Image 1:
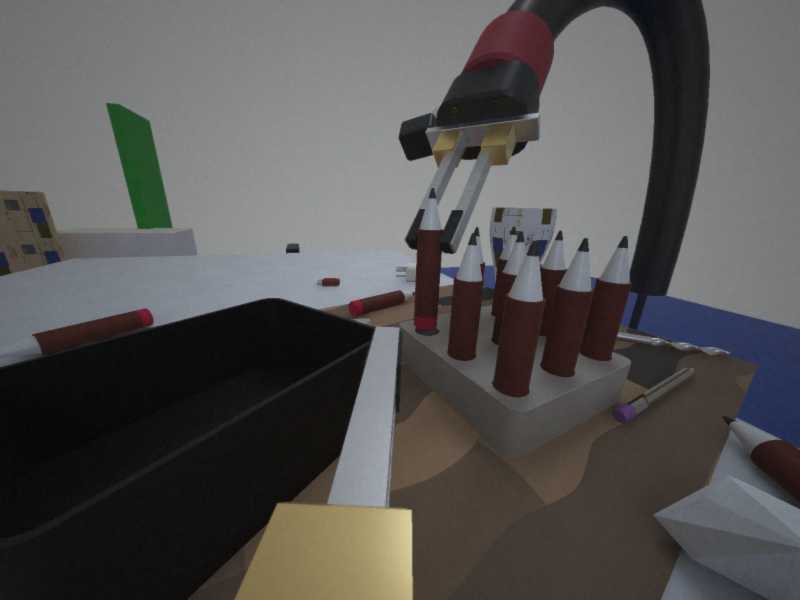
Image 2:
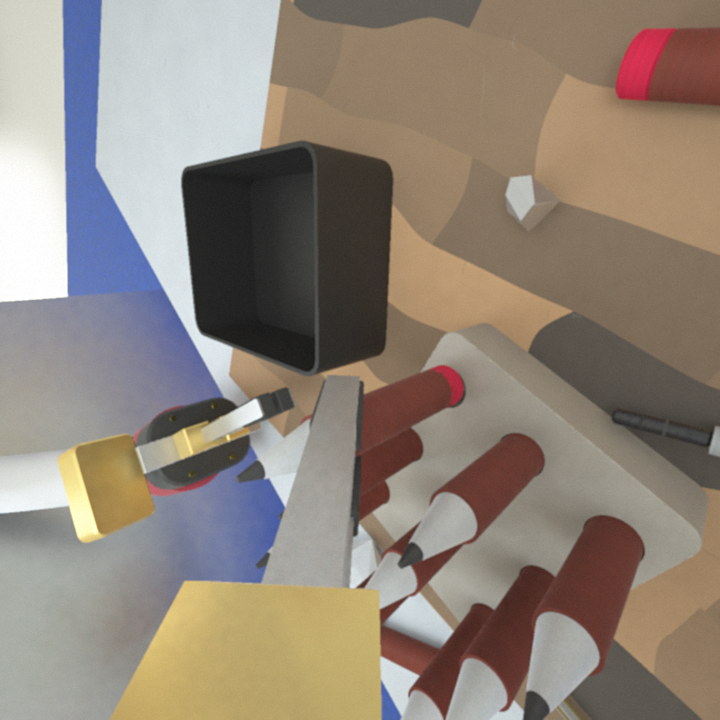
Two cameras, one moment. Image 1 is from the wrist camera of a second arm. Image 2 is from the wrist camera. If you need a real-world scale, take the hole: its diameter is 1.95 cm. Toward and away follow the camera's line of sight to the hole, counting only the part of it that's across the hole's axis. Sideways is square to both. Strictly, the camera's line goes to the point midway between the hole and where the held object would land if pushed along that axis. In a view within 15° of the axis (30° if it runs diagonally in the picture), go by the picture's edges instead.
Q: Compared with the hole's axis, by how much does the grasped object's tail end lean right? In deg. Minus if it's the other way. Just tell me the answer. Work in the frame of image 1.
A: 0.0

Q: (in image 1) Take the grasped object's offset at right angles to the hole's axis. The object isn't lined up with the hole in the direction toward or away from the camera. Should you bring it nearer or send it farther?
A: Nearer

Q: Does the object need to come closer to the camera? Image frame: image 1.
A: Yes.
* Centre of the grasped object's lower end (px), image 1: x=425, y=325
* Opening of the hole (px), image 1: x=427, y=330
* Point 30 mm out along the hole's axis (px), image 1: x=429, y=294
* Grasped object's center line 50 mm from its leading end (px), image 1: x=428, y=264
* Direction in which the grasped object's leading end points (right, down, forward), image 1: [-0.02, 0.95, 0.31]
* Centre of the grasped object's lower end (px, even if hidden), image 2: x=445, y=384
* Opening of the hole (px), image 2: x=446, y=387
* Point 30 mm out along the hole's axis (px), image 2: x=407, y=406
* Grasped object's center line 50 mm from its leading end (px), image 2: x=371, y=418
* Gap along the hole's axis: 3.0 mm
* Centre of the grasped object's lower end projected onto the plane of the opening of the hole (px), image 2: x=449, y=382
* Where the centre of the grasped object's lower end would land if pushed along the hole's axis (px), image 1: x=425, y=329

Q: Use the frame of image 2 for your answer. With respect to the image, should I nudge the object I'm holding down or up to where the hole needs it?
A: down
